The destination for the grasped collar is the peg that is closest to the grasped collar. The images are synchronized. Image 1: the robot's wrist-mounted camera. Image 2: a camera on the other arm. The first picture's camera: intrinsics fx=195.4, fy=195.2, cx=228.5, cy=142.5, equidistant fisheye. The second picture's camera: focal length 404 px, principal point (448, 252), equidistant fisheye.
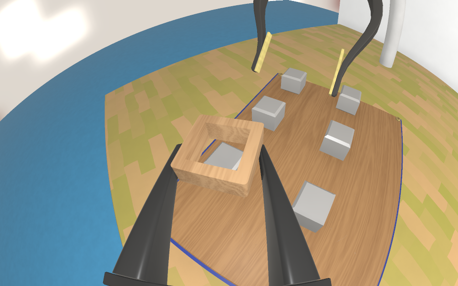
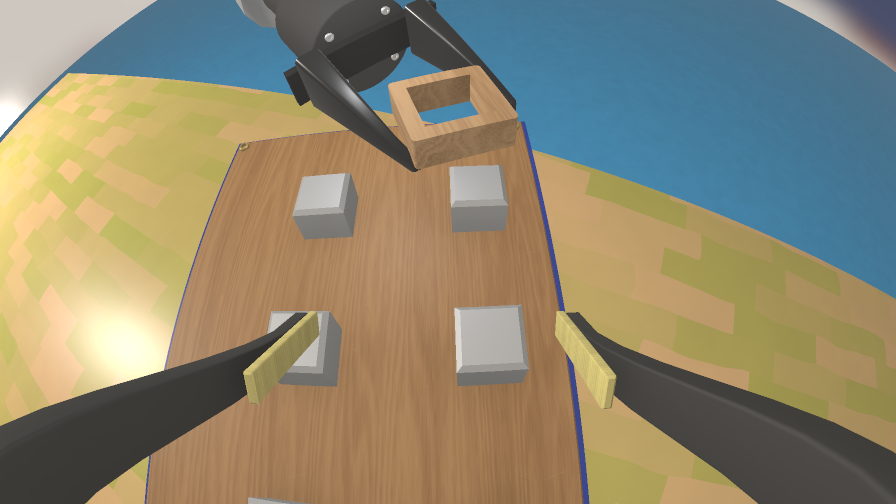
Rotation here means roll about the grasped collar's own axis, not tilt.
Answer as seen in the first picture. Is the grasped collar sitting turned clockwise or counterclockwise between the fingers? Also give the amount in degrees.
18° clockwise
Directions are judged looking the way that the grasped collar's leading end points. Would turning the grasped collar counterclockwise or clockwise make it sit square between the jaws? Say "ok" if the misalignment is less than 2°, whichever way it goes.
counterclockwise
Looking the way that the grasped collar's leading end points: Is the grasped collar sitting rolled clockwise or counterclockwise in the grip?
clockwise
